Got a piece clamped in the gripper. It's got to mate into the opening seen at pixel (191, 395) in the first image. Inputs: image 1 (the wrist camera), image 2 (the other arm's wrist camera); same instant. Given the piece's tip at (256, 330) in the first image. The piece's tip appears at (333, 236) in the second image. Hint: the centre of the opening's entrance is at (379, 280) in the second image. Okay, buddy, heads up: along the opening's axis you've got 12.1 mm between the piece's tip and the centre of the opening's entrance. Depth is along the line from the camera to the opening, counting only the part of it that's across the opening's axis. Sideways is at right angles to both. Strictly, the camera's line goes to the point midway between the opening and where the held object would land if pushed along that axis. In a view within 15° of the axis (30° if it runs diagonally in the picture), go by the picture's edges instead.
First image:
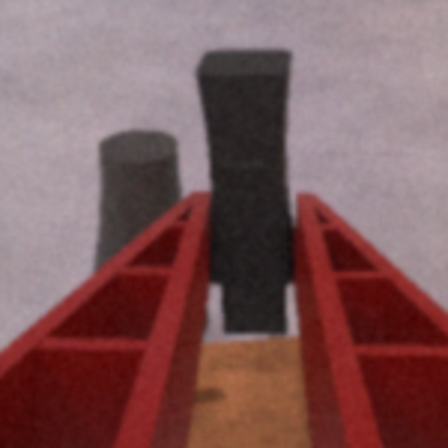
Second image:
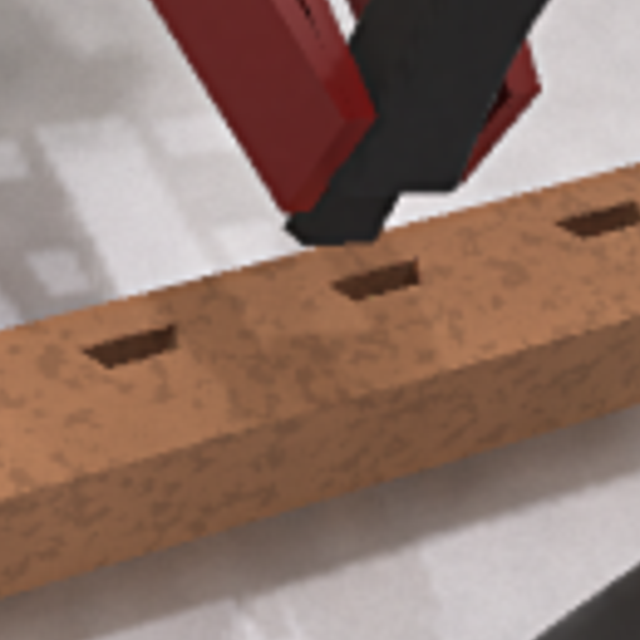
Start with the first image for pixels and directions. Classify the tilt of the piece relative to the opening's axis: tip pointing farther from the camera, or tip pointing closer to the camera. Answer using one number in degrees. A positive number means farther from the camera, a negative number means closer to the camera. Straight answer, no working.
-2.4
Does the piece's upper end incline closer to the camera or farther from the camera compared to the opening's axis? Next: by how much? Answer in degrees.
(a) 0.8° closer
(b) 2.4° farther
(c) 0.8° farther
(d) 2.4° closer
b
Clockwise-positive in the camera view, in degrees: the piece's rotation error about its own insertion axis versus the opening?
13.2°
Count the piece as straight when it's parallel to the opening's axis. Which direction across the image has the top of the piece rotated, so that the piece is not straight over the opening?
Left
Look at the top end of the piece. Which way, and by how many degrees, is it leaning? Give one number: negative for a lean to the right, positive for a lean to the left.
+1.6°
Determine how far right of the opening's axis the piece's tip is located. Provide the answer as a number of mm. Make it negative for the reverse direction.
11.9
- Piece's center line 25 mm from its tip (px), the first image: (250, 203)
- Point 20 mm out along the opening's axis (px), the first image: (188, 301)
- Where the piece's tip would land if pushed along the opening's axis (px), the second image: (300, 310)
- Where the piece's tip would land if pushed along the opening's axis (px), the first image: (256, 385)
